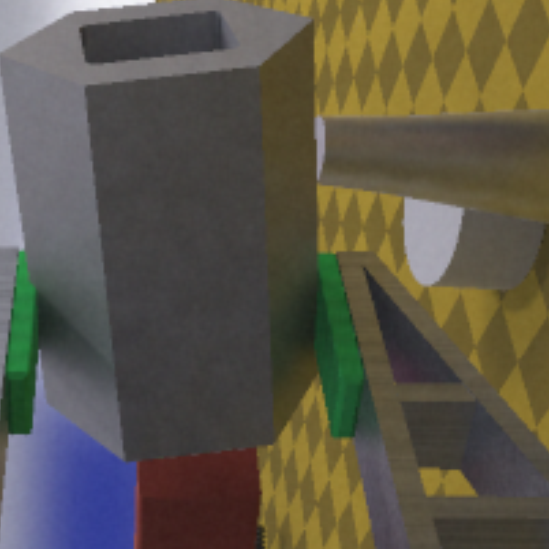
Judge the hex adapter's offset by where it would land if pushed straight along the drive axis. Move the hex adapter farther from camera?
Yes
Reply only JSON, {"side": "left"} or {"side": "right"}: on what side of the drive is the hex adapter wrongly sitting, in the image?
{"side": "left"}
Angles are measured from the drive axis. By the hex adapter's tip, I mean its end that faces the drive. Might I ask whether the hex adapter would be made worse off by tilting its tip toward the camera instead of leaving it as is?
Yes
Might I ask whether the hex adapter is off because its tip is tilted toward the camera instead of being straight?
Yes
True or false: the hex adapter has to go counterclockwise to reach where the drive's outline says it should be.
False.
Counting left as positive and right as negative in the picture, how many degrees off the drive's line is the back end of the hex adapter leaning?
7°
